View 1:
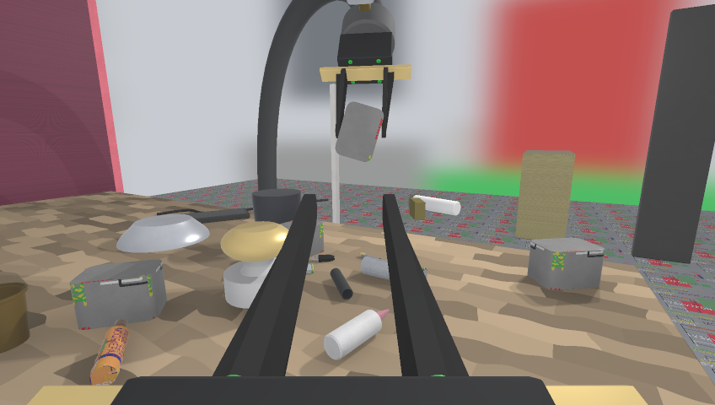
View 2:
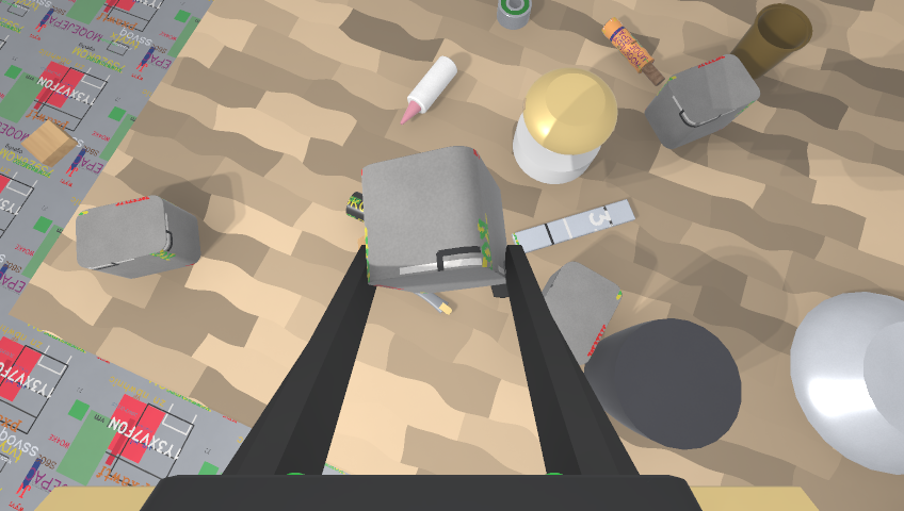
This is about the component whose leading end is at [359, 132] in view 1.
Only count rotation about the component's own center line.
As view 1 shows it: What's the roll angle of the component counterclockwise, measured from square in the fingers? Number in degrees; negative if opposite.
-17
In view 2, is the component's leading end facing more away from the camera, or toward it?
Away
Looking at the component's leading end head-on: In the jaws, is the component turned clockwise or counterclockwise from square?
Clockwise
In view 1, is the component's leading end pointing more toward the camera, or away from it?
Toward
